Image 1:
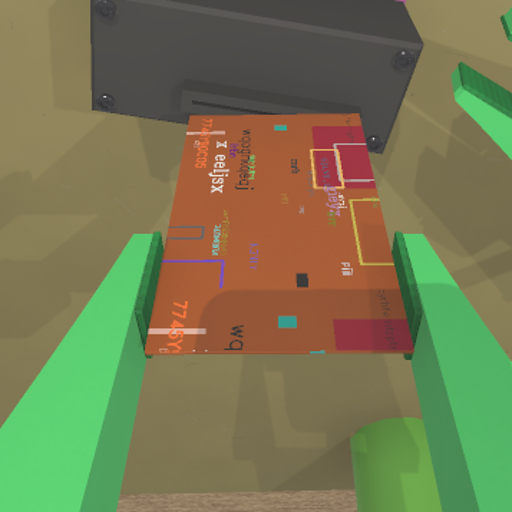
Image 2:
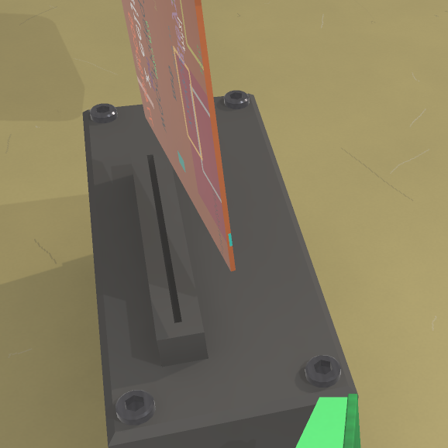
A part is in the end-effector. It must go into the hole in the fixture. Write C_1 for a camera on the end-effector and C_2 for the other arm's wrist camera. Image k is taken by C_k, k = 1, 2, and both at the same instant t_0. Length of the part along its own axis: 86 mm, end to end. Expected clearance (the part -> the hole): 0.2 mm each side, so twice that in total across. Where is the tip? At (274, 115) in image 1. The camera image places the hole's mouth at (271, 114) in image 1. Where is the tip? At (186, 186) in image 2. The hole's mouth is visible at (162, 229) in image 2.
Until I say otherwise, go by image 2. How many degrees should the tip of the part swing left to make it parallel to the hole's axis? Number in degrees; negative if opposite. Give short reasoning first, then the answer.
Tip at (186, 186)
30 mm back along its center line: (162, 50)
If it were straight, that would be at (166, 48)
The difference has a component of 3.8 px left
At about 5.9 px/mm, that's 3.8 / 5.9 = 0.6 mm
Its rear end leans asin(0.6 / 30) = 1° that way, so its tip points right
Answer: 1
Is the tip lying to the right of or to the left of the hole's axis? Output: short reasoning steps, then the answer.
Tip at (186, 186), hole at (162, 229)
Gap along the axis ≈ 10.0 mm
Pushed straight in, it lands at (191, 224)
Its miss has a component of 29.5 px right
Scale that way ≈ 4.92 px/mm
Offset = 29.5 / 4.92 = 6.0 mm
Answer: right
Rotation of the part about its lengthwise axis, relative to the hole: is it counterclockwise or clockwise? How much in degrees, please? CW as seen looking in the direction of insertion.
counterclockwise, 11°
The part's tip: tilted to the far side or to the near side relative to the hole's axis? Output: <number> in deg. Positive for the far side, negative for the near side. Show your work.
If it were straight, the part would be seen about 53° from end-on
It's seen about 52° from end-on
Its rear end leans 53 - 52 = 1° to the near side, so its tip points to the far side
Answer: 1
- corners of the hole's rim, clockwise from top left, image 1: (194, 100), (347, 124), (345, 127), (194, 104)
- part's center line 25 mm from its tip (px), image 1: (275, 164)
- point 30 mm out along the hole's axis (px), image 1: (271, 168)
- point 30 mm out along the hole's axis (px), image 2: (139, 103)
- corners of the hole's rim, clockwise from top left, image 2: (147, 157), (153, 156), (181, 318), (173, 319)
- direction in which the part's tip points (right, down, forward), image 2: [-0.05, 0.69, 0.73]
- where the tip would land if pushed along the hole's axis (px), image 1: (274, 99)
